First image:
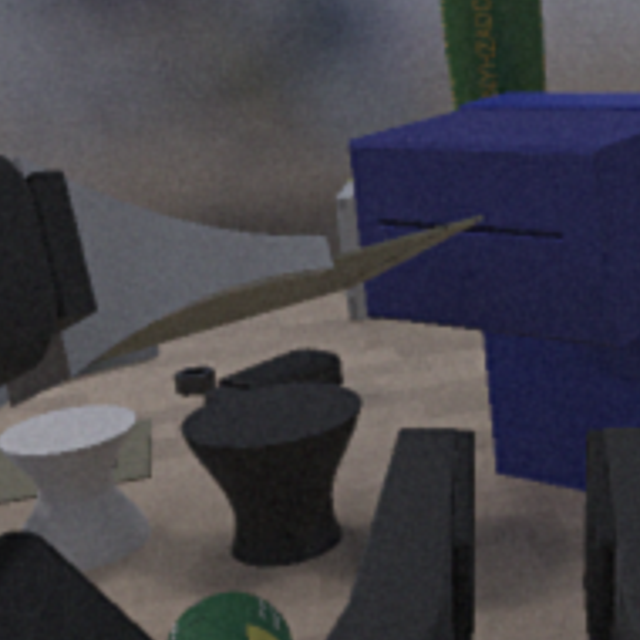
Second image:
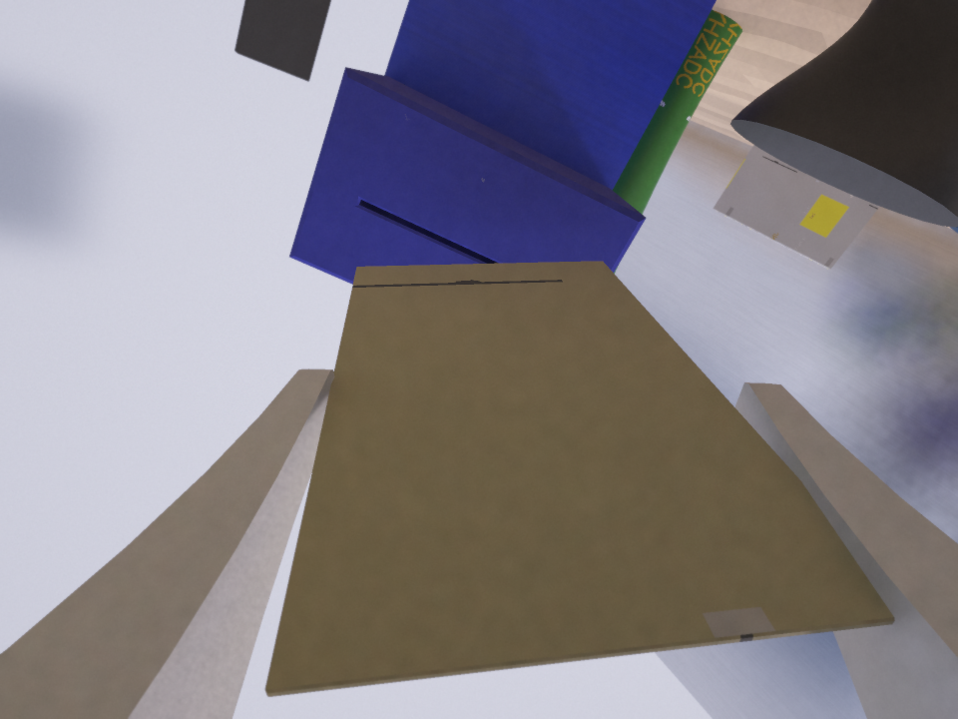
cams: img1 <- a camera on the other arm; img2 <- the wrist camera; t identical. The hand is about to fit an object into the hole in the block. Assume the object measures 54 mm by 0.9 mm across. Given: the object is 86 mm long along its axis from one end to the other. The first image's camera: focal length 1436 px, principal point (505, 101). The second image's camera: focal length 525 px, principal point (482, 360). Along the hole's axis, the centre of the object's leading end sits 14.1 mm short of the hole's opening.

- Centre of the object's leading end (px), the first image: (414, 253)
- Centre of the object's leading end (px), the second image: (482, 265)
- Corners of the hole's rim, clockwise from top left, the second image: (364, 201), (561, 292), (559, 297), (362, 207)
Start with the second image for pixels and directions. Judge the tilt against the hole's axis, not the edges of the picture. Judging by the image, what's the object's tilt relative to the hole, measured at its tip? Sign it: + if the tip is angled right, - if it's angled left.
-9.0°
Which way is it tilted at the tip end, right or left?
left
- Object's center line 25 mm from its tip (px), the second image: (500, 315)
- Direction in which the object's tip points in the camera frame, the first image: [0.72, -0.14, 0.68]
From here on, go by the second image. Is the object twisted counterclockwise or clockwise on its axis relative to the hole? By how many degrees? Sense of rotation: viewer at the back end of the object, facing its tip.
23.6 degrees counterclockwise
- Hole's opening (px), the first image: (465, 229)
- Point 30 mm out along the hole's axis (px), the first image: (381, 261)
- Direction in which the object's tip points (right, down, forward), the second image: [-0.13, -0.51, 0.85]
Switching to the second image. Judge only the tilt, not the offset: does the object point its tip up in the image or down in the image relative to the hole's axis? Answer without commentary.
Up
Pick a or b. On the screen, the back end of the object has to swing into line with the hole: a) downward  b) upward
b
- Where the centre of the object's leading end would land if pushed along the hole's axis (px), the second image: (484, 248)
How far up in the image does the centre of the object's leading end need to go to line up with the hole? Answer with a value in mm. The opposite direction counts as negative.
-0.6
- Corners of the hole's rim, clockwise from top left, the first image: (381, 220), (556, 233), (557, 239), (381, 226)
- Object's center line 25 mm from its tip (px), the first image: (326, 278)
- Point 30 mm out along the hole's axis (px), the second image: (455, 291)
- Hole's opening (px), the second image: (465, 251)
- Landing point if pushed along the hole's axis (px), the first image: (452, 238)
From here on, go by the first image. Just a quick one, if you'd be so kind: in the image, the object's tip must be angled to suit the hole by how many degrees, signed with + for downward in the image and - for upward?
-4.1°
